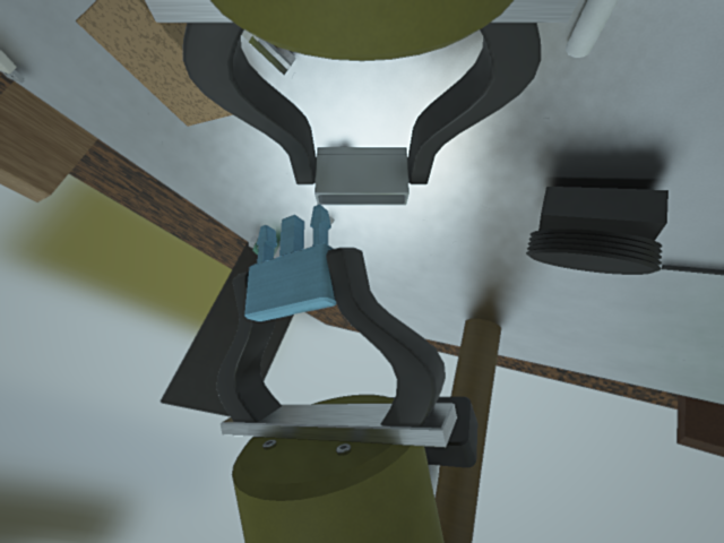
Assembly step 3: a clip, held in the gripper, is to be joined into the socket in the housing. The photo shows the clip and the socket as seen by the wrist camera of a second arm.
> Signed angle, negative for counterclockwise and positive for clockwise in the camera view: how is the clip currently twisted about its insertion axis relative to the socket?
-29°
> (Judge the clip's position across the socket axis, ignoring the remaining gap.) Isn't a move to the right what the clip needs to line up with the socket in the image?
Yes
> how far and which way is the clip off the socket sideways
29.3 mm left
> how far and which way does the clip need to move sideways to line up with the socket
29.3 mm right
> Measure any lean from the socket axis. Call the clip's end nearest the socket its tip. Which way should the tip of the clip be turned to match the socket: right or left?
Right
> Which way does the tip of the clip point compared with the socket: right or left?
Left
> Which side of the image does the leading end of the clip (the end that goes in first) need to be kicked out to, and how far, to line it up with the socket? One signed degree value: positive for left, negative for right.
-2°
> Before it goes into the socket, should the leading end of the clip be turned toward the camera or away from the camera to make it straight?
toward
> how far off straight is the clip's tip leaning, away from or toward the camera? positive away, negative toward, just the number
+3°
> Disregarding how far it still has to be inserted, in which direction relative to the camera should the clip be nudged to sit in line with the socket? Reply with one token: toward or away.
toward
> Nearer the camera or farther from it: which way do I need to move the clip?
Nearer the camera.
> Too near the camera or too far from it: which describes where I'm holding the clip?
Too far from it.
